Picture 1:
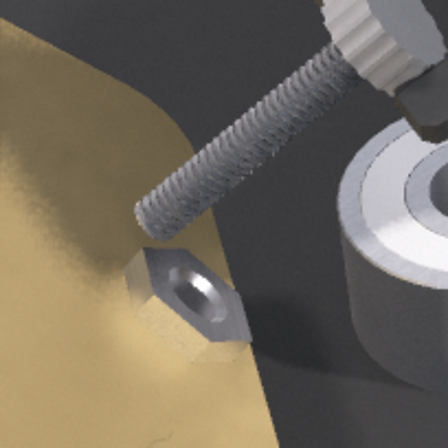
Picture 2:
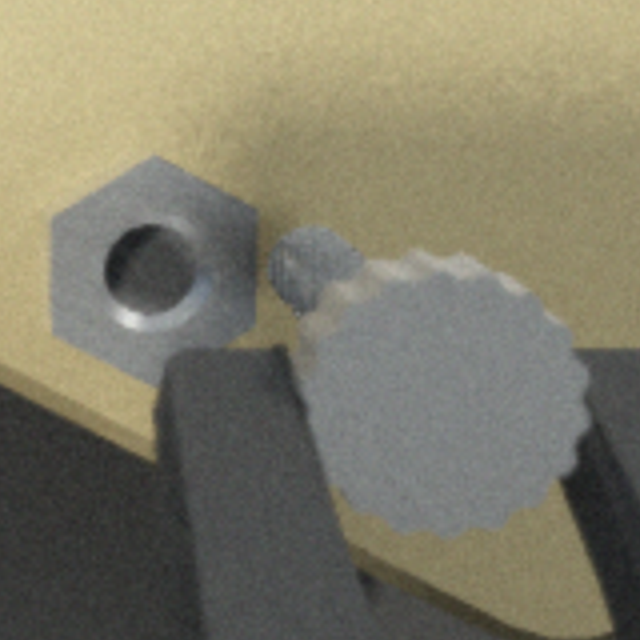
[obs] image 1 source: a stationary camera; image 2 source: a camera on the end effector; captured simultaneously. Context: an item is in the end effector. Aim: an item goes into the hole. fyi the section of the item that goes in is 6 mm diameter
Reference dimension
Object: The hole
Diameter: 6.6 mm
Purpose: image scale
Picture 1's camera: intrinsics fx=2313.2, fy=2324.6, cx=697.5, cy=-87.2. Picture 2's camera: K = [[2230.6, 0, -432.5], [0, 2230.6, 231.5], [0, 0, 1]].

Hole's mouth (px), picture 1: (197, 294)
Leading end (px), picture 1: (152, 222)
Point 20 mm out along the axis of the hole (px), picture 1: (308, 173)
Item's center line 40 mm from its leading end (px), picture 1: (398, 18)
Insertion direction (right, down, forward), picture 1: [-0.67, 0.72, 0.18]
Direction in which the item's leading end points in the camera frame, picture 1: [-0.76, 0.61, 0.24]
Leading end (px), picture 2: (309, 266)
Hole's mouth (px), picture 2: (153, 272)
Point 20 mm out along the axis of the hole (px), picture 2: (238, 332)
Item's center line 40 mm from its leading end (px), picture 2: (441, 402)
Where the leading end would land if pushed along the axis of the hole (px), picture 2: (306, 264)
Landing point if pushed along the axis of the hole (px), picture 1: (148, 226)
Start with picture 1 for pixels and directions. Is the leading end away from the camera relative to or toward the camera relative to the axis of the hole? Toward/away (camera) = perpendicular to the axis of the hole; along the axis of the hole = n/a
Away
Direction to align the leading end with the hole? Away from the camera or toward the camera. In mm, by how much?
Toward, 4.8 mm
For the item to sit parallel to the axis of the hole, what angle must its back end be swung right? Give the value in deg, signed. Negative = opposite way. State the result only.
-8
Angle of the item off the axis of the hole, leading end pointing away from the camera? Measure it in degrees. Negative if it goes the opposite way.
4
